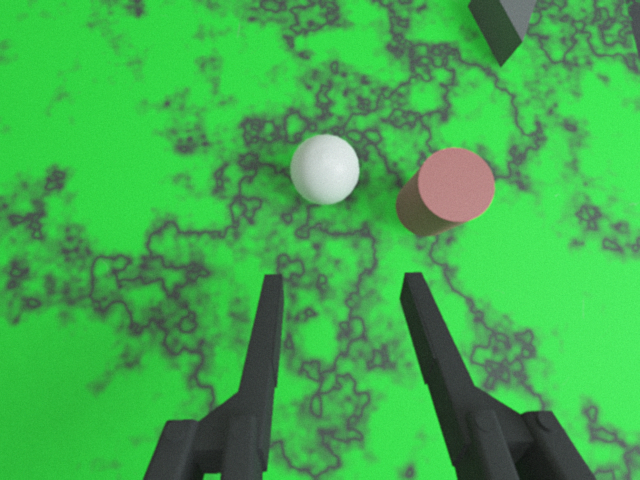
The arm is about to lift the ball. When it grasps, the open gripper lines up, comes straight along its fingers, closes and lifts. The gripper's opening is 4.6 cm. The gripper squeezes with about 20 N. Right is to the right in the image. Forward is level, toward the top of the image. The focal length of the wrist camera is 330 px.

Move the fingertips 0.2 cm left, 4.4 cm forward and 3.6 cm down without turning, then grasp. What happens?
It slips out as the fingers close.
